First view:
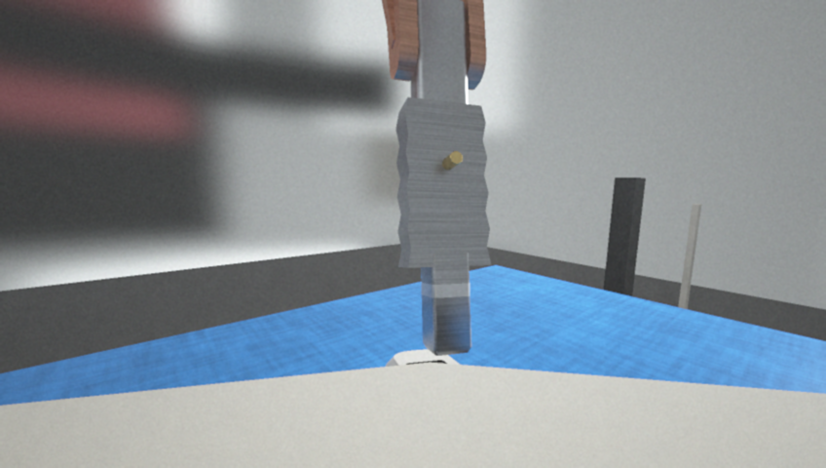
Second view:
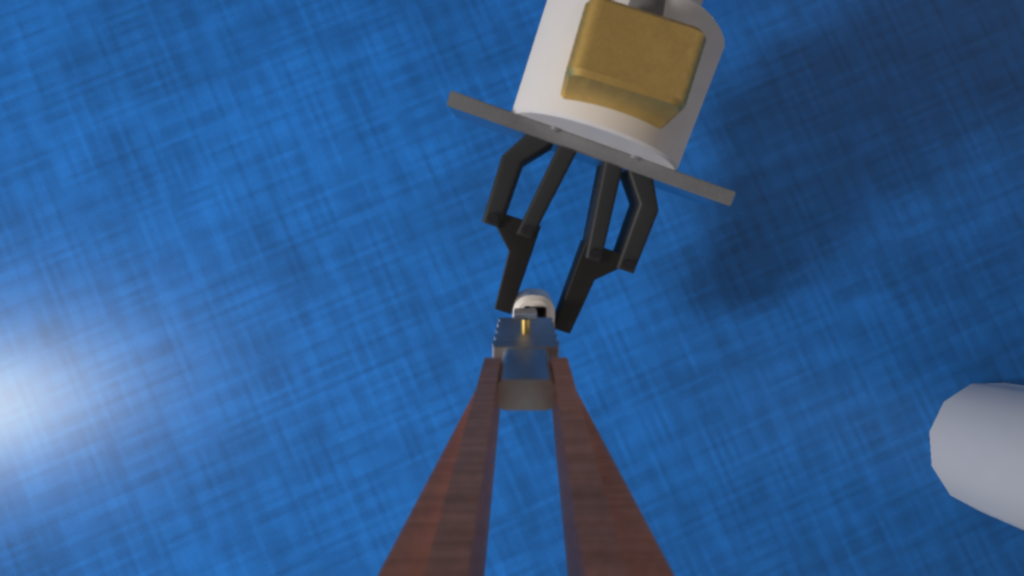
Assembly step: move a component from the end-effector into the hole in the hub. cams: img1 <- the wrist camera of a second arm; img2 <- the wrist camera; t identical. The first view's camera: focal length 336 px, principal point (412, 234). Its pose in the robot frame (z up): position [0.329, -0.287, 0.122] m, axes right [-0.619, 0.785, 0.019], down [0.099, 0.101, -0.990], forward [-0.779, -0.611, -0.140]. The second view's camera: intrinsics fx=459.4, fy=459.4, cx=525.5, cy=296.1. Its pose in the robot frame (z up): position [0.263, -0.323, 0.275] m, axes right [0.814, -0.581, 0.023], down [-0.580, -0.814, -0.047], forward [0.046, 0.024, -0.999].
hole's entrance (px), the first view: (430, 367)
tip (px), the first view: (446, 349)
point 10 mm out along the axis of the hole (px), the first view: (429, 323)
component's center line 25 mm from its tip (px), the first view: (443, 242)
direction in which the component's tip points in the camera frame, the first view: [0.02, 1.00, -0.07]
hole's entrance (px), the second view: (534, 317)
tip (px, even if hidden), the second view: (525, 318)
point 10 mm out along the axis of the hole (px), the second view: (535, 322)
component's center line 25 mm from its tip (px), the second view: (525, 333)
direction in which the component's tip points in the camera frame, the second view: [0.00, -0.17, 0.99]
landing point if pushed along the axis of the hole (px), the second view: (525, 316)
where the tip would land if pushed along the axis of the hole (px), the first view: (447, 366)
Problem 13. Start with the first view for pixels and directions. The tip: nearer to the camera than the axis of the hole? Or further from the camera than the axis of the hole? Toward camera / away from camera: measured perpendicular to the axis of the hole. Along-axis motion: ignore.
further
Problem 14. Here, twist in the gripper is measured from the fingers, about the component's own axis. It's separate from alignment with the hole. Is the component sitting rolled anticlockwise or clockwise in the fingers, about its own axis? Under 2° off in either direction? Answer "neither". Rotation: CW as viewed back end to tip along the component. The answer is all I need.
neither
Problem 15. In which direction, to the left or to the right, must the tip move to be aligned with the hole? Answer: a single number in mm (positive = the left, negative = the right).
3.9
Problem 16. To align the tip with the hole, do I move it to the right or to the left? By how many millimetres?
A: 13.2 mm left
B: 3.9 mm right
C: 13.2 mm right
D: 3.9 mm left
D
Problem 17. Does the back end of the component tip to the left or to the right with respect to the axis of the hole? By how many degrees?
0°
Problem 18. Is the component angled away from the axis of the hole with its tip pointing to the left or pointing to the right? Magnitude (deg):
0°
